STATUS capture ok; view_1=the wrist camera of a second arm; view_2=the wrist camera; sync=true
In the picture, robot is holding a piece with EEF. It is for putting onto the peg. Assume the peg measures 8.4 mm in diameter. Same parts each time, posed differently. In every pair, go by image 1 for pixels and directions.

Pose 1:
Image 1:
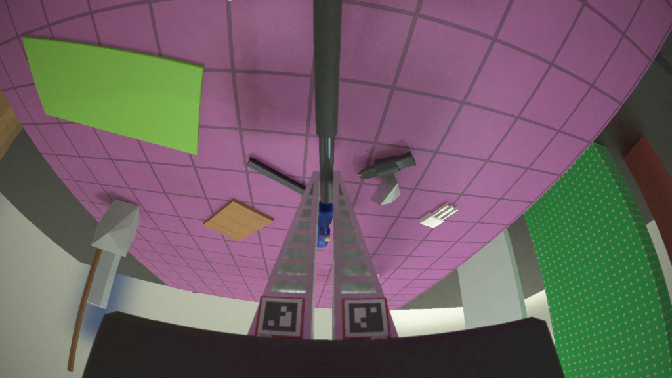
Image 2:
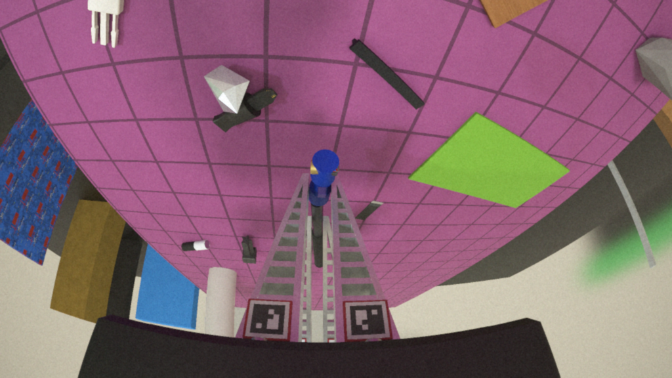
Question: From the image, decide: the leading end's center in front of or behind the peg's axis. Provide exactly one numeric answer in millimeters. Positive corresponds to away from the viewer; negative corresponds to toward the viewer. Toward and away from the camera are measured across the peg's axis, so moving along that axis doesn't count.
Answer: -0.6
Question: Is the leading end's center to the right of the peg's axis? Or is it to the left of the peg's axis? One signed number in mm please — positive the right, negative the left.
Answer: -1.3

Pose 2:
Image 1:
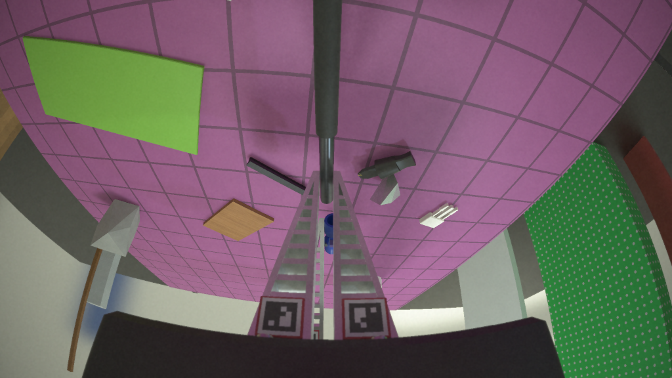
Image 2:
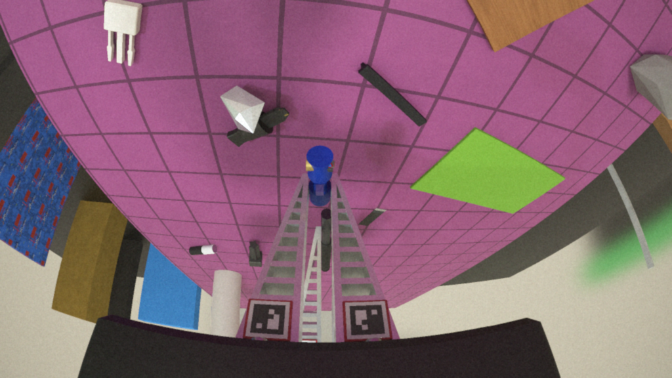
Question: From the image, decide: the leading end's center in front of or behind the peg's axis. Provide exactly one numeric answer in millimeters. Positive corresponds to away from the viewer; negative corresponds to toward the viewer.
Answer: -0.1
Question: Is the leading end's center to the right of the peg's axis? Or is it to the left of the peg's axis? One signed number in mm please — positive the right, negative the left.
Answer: 4.6

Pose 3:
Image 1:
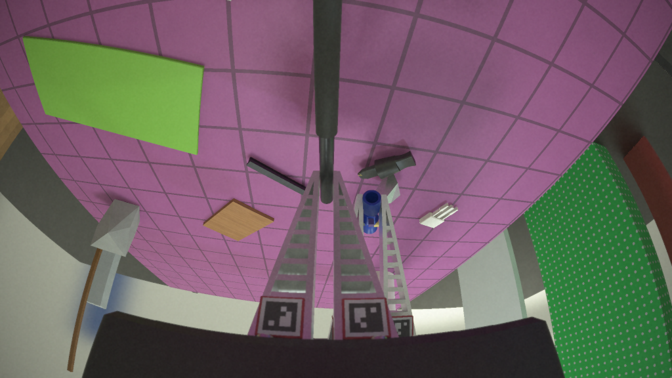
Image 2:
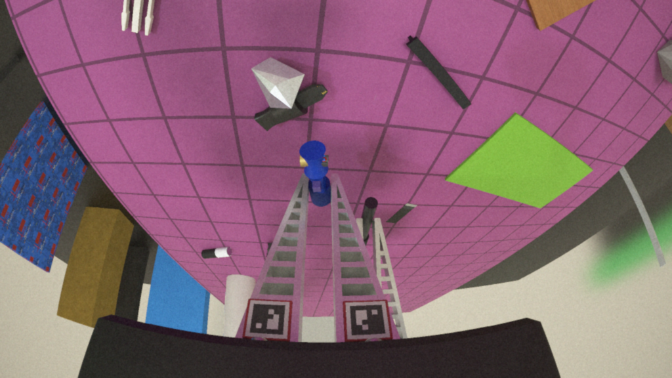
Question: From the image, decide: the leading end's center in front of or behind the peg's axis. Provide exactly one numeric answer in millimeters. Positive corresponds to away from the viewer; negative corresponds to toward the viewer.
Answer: 6.2
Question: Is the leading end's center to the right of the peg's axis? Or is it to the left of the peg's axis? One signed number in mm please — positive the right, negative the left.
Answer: 30.1

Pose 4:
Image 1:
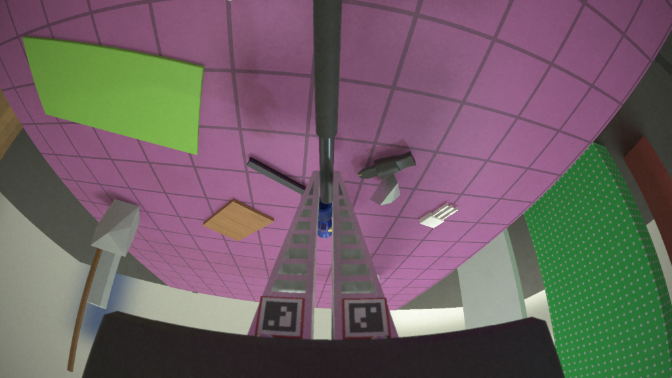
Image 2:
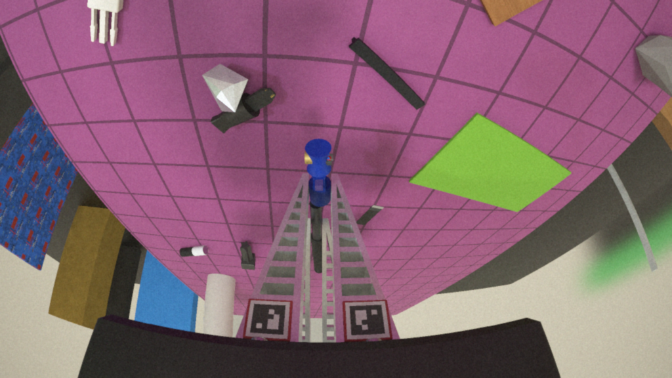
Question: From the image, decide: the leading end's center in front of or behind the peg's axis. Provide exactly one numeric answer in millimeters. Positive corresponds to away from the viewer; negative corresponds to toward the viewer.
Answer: 0.2
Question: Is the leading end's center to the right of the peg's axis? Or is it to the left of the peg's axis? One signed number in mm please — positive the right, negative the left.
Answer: -2.8

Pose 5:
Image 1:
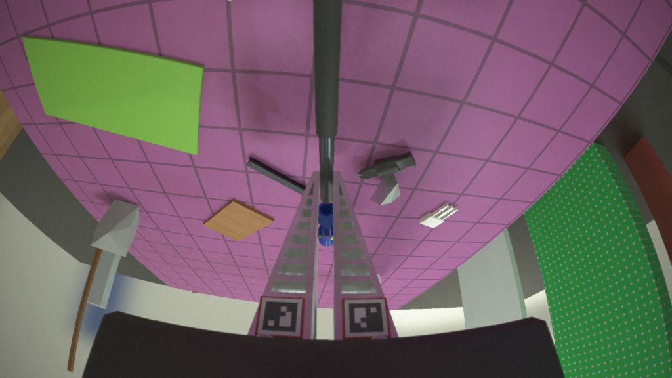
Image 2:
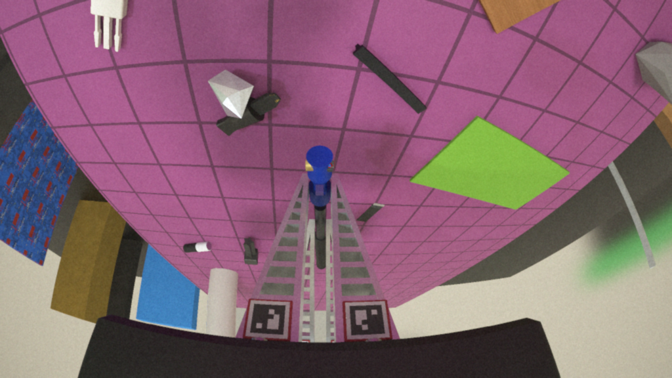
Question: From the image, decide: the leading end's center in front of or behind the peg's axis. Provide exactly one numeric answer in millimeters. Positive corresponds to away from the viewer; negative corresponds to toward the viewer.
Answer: 0.0
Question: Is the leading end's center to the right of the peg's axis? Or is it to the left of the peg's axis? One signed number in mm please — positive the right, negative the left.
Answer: 0.0
